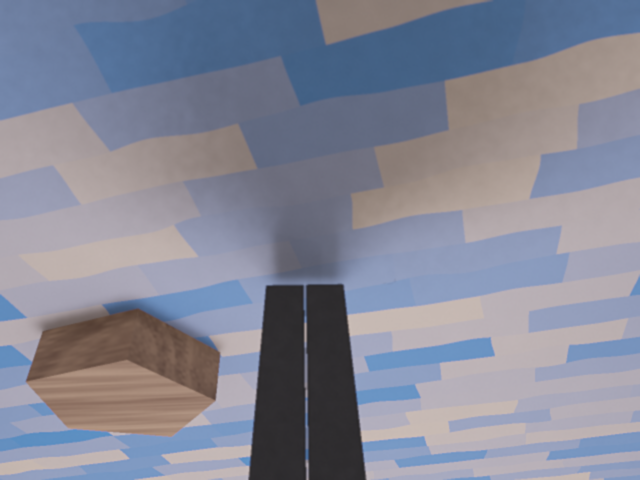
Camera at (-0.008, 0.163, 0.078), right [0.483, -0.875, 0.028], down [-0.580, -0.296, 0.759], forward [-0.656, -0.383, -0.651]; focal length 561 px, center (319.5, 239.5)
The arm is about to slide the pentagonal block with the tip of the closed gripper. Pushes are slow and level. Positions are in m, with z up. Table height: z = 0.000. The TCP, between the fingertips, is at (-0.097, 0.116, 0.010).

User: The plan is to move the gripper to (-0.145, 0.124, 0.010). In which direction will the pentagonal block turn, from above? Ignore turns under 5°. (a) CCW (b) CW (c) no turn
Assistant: b

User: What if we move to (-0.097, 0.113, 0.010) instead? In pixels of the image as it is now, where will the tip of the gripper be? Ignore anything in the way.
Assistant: (314, 308)
